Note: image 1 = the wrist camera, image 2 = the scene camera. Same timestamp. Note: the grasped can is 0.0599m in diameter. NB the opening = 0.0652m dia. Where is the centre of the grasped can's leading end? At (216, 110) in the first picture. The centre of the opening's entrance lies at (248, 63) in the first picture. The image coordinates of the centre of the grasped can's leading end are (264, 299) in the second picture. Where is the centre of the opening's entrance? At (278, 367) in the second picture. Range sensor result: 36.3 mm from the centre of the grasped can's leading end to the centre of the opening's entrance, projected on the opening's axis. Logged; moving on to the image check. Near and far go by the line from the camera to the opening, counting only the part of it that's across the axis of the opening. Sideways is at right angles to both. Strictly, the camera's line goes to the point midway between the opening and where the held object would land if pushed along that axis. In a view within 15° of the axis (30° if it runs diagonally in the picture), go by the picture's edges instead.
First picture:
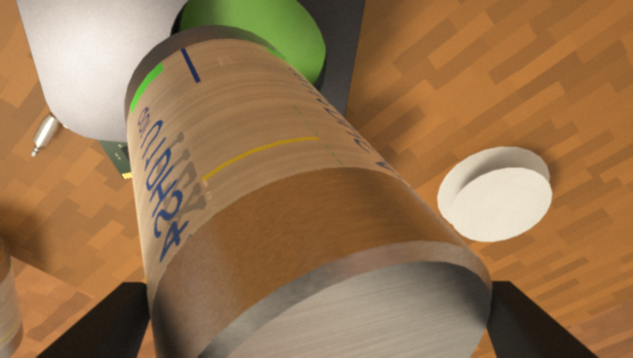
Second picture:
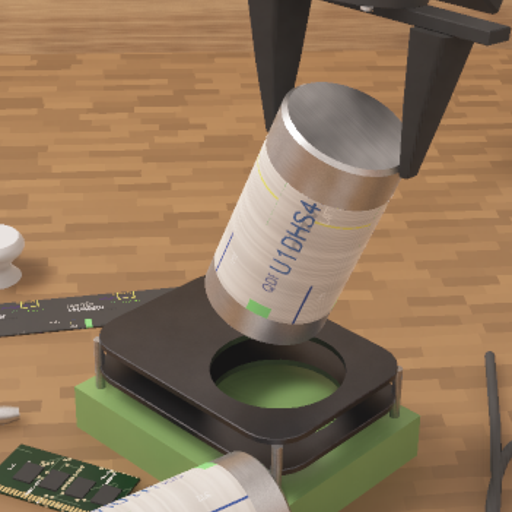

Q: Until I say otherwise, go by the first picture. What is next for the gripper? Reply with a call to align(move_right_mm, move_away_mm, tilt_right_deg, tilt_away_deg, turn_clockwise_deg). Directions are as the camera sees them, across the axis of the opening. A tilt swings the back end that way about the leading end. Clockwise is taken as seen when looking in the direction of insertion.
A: align(6.2, -4.4, -20, 10, 0)
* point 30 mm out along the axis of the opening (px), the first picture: (239, 97)
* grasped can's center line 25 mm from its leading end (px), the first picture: (233, 144)
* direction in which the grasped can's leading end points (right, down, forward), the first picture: [-0.39, -0.55, 0.74]
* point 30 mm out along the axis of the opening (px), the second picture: (279, 314)
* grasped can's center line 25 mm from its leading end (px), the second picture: (283, 262)
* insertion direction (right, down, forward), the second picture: [-0.06, 0.88, 0.46]
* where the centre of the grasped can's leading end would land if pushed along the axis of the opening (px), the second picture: (263, 364)
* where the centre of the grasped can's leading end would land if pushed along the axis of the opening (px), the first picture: (231, 67)
